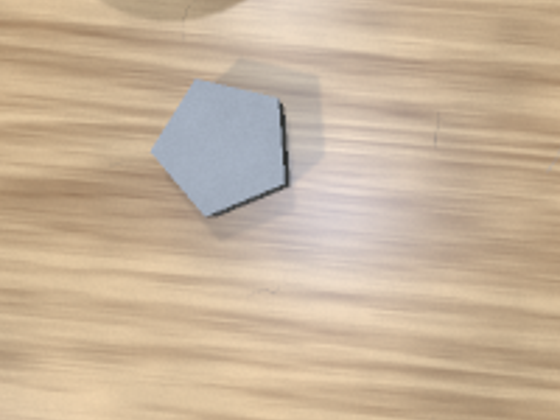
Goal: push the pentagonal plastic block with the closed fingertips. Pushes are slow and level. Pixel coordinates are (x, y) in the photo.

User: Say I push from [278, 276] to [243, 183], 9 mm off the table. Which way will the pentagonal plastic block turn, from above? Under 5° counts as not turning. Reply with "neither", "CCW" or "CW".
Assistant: neither
